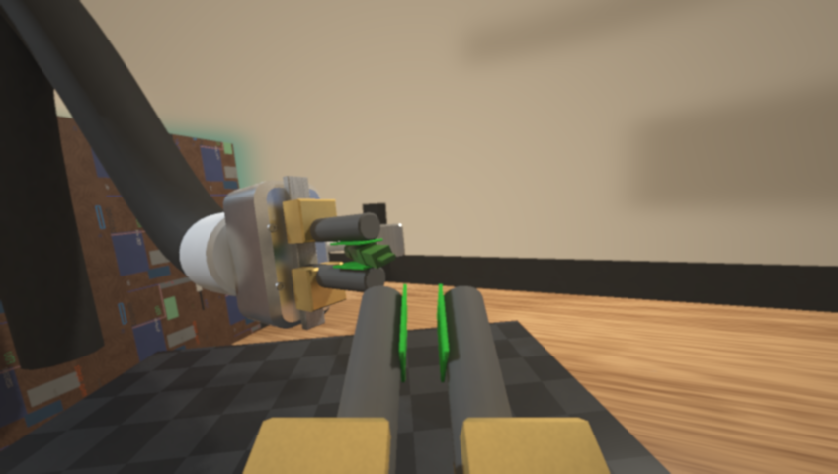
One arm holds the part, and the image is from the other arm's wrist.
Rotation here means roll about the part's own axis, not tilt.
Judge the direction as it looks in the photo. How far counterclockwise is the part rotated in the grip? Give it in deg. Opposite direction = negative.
19
